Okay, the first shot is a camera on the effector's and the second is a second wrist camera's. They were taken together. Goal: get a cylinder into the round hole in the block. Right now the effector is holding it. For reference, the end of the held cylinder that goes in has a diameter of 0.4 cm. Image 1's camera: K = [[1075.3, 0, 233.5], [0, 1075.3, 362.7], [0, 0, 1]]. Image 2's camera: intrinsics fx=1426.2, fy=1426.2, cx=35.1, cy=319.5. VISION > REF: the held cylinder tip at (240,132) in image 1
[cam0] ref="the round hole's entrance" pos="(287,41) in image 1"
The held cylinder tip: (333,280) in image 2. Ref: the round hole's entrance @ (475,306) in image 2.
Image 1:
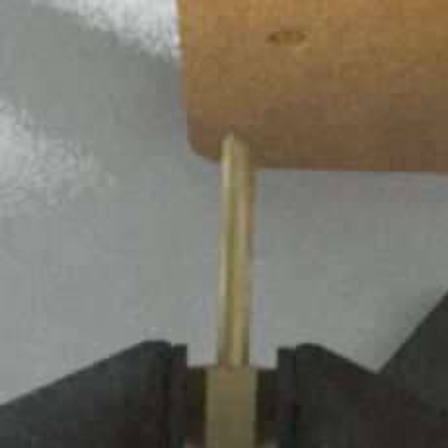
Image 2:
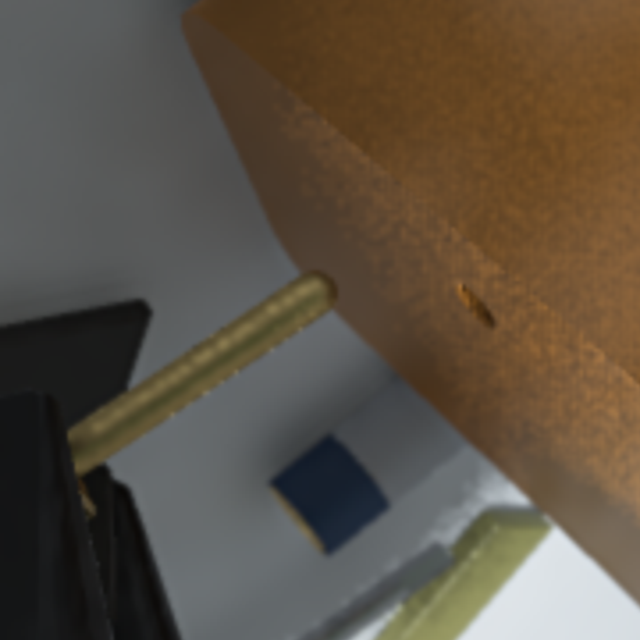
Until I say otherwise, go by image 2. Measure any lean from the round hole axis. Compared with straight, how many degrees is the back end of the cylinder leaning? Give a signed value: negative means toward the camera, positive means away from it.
+3°

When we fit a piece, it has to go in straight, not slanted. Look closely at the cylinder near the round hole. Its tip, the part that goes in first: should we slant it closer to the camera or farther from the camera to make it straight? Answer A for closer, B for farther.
B

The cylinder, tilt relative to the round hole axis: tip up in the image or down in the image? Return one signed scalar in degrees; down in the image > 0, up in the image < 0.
5

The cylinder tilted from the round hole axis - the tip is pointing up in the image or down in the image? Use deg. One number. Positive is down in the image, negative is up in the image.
5

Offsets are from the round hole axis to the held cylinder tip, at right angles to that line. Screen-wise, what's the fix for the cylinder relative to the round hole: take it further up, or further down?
Take it further down on the screen.

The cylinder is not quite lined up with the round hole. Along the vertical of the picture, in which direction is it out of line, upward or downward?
Upward
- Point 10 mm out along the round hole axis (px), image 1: (285,124)
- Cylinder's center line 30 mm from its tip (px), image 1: (231,381)
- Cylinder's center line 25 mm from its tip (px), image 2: (94,440)
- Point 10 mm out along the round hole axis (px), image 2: (385,378)
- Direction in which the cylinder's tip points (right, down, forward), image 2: [0.83, -0.56, -0.04]
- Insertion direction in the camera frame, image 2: [0.78, -0.62, 0.01]
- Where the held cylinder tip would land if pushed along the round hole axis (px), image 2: (406,223)
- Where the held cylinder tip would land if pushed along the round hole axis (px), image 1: (242,69)
